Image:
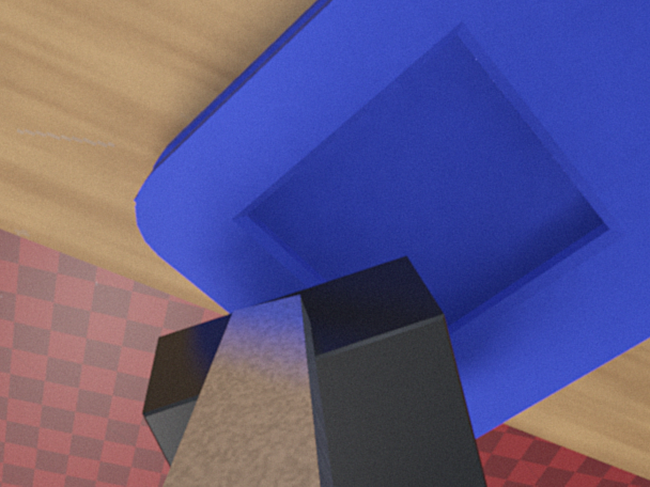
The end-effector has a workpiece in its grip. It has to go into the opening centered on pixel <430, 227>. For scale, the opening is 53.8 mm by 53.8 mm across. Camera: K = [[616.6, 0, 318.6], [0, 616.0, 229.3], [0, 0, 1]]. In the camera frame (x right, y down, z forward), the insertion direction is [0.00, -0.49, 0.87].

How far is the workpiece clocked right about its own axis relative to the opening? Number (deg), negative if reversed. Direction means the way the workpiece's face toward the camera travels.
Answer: 26

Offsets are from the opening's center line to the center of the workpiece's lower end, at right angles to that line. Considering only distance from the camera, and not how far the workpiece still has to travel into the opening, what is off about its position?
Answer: It is too far from the camera

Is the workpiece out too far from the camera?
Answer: Yes

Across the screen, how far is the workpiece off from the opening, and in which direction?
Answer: 27.4 mm to the left

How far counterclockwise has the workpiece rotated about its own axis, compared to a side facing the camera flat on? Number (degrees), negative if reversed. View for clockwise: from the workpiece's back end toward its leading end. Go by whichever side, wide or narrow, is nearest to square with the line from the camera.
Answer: 7

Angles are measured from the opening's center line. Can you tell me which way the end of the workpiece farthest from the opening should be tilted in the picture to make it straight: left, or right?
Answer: Left

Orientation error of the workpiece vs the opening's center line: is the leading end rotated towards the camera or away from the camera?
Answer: Away

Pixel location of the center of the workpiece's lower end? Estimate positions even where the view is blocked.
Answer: (319,395)

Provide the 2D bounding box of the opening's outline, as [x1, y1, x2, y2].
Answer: [245, 37, 613, 367]

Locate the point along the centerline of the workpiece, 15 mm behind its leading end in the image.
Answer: (329,444)

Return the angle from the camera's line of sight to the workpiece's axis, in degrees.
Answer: 37

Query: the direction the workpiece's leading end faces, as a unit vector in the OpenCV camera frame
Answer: [-0.13, -0.36, 0.92]

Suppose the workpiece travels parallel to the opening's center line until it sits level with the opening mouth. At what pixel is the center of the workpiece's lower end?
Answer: (319,349)

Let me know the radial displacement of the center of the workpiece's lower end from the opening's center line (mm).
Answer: 39.6
